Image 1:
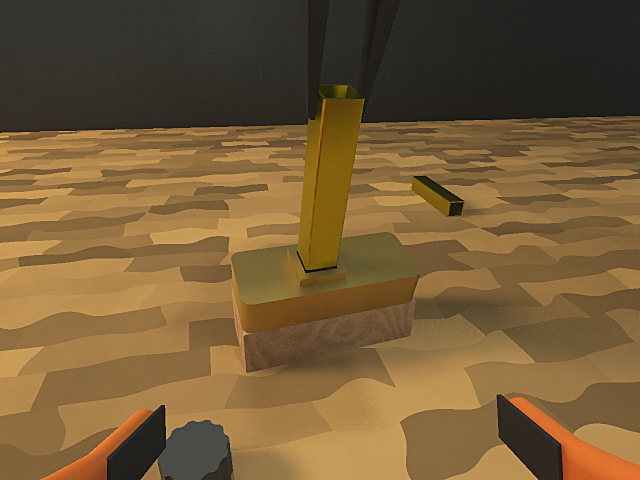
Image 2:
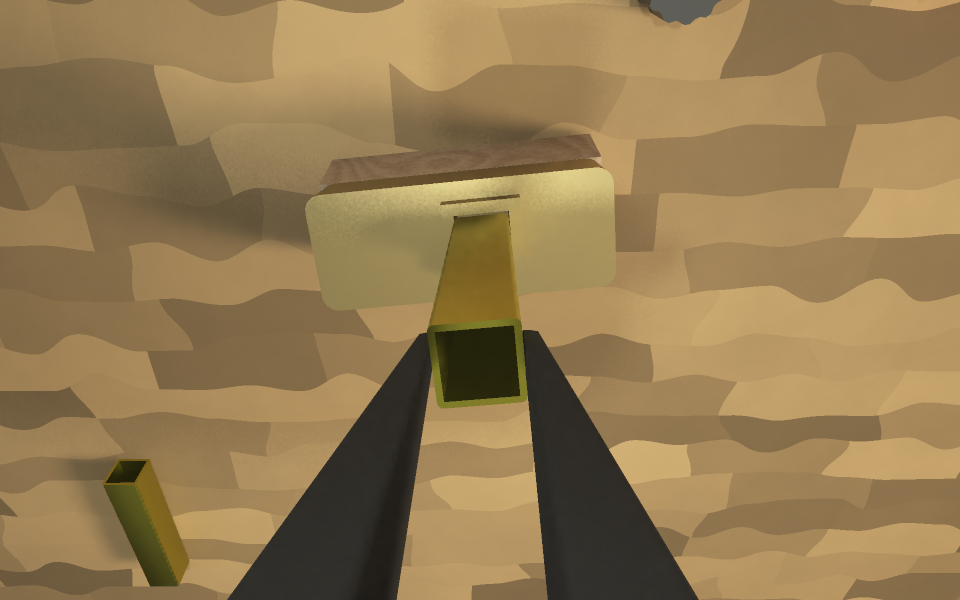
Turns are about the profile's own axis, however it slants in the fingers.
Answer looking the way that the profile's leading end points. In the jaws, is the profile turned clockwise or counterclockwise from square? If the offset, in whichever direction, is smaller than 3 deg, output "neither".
counterclockwise

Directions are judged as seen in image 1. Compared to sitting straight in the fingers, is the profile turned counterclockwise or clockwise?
counterclockwise

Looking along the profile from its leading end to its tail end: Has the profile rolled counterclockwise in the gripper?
no

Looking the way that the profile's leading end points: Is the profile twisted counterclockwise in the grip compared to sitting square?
yes
